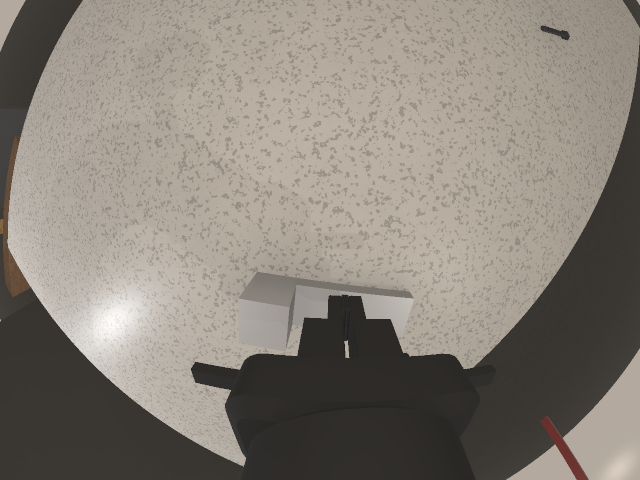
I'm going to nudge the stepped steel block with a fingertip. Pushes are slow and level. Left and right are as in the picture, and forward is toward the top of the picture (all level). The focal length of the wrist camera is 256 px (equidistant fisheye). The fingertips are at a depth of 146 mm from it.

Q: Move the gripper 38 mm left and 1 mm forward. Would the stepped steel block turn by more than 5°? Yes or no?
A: Yes
